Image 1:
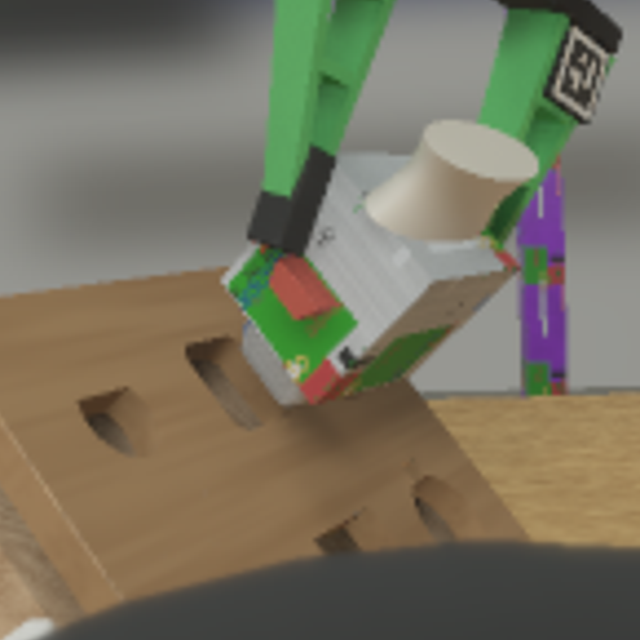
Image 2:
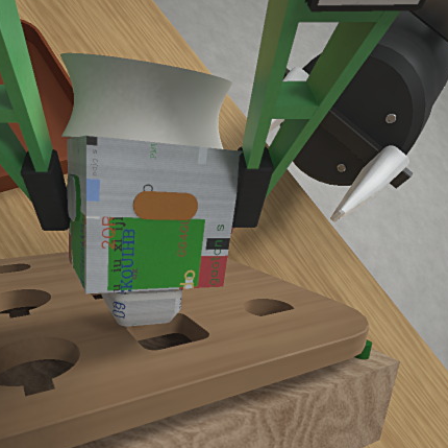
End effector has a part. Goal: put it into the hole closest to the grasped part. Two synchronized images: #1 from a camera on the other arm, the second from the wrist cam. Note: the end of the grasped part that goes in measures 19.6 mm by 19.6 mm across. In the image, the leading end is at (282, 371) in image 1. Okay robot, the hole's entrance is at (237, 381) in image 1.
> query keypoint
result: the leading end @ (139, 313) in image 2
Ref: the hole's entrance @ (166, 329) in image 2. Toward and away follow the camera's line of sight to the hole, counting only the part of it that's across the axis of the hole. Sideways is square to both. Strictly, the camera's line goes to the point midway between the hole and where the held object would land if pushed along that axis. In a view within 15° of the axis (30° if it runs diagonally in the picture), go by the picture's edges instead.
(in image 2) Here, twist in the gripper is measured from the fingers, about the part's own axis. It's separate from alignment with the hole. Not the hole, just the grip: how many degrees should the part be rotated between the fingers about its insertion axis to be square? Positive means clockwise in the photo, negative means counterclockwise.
19.9°
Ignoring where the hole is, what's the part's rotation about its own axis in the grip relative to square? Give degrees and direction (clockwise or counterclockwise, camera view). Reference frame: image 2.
19.9° counterclockwise
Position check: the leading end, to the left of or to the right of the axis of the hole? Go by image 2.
left
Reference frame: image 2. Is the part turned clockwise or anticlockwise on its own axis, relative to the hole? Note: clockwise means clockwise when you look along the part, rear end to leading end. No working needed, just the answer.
clockwise
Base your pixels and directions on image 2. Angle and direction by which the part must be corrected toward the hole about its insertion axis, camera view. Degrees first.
4.2° counterclockwise
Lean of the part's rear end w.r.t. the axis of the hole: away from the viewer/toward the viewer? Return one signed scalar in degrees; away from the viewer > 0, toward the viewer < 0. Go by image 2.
0.4
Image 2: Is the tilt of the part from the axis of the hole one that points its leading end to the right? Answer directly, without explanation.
no
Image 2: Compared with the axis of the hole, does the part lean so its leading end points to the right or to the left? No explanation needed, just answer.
left
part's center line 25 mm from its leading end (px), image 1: (359, 288)
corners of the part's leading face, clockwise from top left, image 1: (236, 345), (282, 336), (326, 395), (282, 408)
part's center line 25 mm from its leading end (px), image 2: (144, 228)
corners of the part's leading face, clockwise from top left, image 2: (107, 305), (155, 302), (173, 322), (120, 327)
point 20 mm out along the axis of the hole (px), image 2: (165, 265)
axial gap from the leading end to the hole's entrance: 0.55 cm
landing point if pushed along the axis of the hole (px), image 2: (139, 330)
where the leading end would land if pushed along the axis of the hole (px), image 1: (265, 387)
